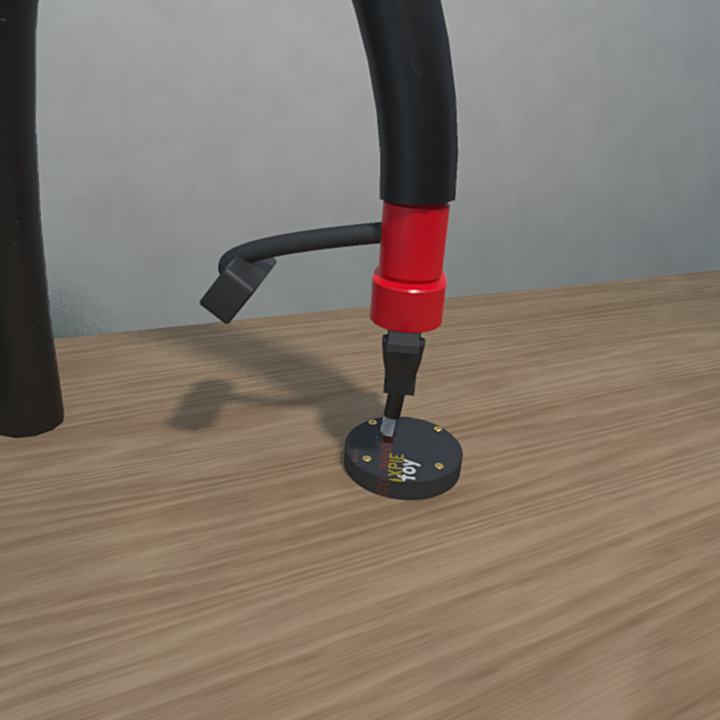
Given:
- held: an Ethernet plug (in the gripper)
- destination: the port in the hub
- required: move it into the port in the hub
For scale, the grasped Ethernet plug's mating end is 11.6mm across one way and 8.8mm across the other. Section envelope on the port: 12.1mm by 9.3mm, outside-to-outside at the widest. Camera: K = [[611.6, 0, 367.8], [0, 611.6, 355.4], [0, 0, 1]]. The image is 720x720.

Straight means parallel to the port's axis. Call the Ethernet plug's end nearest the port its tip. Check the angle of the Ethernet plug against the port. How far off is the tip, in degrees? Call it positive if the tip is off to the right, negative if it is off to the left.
-7°
